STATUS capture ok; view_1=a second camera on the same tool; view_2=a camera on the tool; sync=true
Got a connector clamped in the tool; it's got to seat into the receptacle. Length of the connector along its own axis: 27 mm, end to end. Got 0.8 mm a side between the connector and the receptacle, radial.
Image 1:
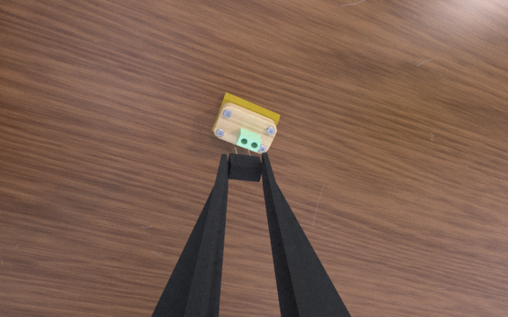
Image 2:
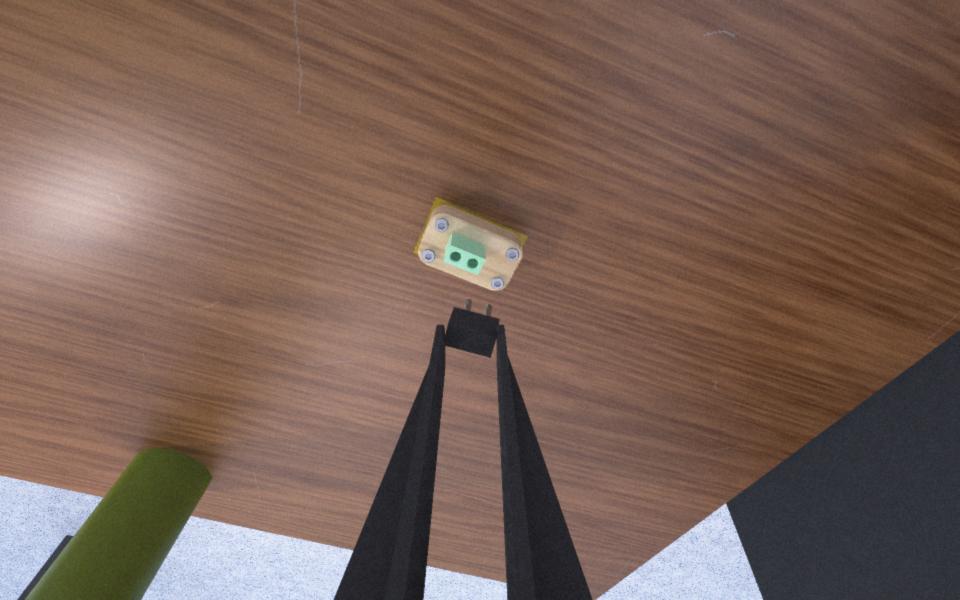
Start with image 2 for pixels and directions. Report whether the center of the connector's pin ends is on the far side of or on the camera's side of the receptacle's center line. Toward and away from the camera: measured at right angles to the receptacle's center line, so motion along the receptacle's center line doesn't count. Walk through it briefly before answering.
Image 2: tip at x=478, y=305, receptacle at x=464, y=260
Image 1: tip at x=240, y=149, receptacle at x=249, y=143
Let g be the gap along the axis, d the offset away from image 2's camera, and s the offset to the right in image 2
s ≈ 6.4 mm
In image 2 it looks 17.0 mm out along the axis: 0.42 g + 0.91 d - 0.03 s = 17.0
In image 1 it looks 3.3 mm out along the axis: 0.38 g - 0.92 d - 0.08 s = 3.3
Solving: g = 26.3 mm, d = 6.7 mm
So: far side
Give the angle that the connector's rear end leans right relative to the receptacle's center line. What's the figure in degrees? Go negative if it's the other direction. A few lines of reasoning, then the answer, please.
Tip at x=478, y=305
20 mm back along its center line: x=472, y=330
If it were straight, that would be at x=478, y=333
The difference has a component of 6.5 px left
At about 2.84 px/mm, that's 6.5 / 2.84 = 2.3 mm
Its rear end leans asin(2.3 / 20) = 7° that way, so its tip points right
So: -7
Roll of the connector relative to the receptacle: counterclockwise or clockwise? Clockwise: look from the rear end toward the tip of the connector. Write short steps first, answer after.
Across its tip, its midline runs from x=465, y=301 to x=492, y=308
Matched to the receptacle, that would run from x=465, y=299 to x=491, y=310
So it's rolled about 11° counterclockwise
So: counterclockwise
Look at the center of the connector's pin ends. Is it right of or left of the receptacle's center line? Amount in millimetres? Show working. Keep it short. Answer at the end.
Tip at x=478, y=305, receptacle at x=464, y=260
Gap along the axis ≈ 26.4 mm
Pushed straight in, it lands at x=478, y=274
Its miss has a component of 14.6 px right
Scale that way ≈ 2.29 px/mm
Offset = 14.6 / 2.29 = 6.4 mm
So: right, 6.4 mm
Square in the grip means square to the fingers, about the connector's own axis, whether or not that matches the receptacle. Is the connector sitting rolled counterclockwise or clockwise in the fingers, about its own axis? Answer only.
clockwise
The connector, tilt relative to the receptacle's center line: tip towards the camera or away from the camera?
away
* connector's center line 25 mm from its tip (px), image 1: x=245, y=171
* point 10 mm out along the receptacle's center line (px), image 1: x=249, y=149
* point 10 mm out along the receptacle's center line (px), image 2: x=463, y=270
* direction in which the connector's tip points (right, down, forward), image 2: [0.11, -0.44, 0.89]
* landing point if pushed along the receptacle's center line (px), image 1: x=240, y=135
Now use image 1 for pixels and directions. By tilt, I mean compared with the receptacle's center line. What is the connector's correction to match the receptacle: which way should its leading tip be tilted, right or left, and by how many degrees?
Right, 6 degrees
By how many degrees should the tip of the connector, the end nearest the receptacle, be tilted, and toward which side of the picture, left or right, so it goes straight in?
6° to the right
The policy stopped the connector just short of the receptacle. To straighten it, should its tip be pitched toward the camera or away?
Its tip should be pitched away from the camera.
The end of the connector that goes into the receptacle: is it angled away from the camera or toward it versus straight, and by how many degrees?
Toward the camera, 4°
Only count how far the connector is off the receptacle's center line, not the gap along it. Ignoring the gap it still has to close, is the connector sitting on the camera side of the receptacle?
Yes
